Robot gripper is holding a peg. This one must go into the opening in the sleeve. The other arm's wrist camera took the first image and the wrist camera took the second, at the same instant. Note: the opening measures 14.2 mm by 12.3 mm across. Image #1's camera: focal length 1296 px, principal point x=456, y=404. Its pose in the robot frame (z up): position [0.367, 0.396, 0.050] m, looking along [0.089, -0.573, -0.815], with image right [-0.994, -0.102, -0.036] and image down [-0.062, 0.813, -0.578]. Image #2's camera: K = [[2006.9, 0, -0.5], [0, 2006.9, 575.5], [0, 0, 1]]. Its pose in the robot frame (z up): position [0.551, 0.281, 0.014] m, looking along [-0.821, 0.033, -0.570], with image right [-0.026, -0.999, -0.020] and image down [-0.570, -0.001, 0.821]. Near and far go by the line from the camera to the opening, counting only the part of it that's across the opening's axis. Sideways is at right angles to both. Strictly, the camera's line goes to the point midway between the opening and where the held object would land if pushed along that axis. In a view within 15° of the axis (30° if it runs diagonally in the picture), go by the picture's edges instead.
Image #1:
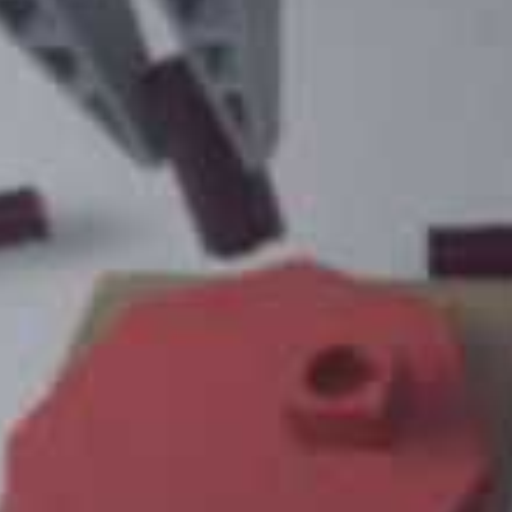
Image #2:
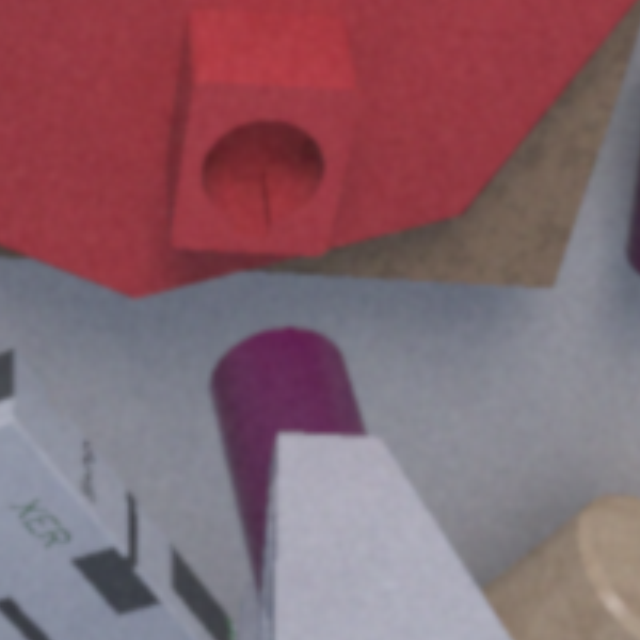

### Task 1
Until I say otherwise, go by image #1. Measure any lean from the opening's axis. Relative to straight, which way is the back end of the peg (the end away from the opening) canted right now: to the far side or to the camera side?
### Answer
Far side
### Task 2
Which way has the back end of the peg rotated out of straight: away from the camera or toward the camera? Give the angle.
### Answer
Away from the camera, 5°
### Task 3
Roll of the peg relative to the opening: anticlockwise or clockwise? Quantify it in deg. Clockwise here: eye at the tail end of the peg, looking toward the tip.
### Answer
0 degrees
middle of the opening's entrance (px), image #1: x=337, y=371
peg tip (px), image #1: x=236, y=234
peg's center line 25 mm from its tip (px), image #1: x=188, y=98
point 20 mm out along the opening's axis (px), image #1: x=307, y=298
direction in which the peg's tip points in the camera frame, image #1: [0.15, 0.67, 0.73]
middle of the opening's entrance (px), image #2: x=262, y=171
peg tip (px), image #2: x=277, y=379
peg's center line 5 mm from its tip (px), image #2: x=288, y=420
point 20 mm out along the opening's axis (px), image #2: x=279, y=299
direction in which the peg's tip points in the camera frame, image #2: [-0.09, -0.74, 0.67]
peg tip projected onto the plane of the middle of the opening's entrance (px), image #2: x=244, y=121
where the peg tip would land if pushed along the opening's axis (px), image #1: x=302, y=382
